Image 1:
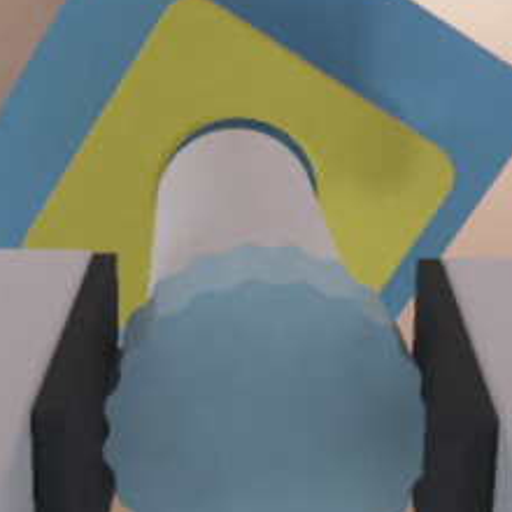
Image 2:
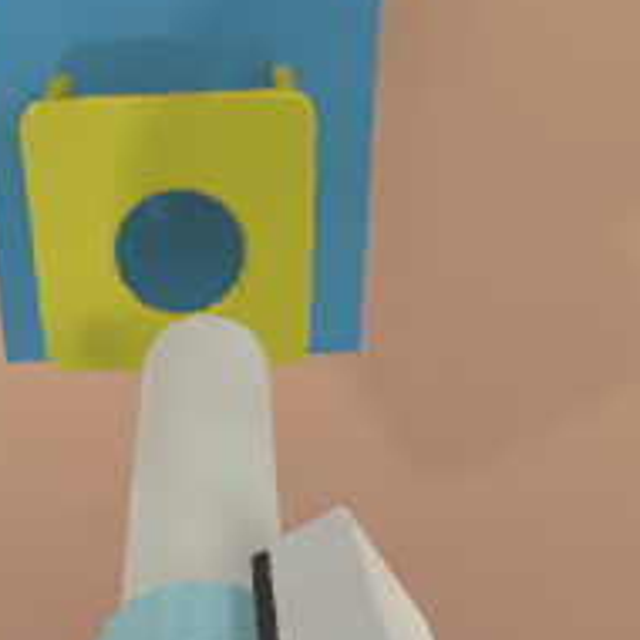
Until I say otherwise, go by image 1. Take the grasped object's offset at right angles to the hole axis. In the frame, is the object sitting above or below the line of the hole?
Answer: Above
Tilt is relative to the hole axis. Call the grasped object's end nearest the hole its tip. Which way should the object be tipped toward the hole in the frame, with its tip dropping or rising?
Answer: rising
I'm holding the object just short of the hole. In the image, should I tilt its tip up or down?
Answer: Up
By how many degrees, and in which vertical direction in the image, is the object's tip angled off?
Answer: 1.8° down
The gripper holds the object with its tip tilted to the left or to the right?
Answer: The tip is tilted to the left.
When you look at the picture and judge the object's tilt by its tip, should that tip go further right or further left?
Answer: The tip should go further right.
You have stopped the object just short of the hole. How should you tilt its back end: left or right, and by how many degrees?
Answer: Left, 2.0°
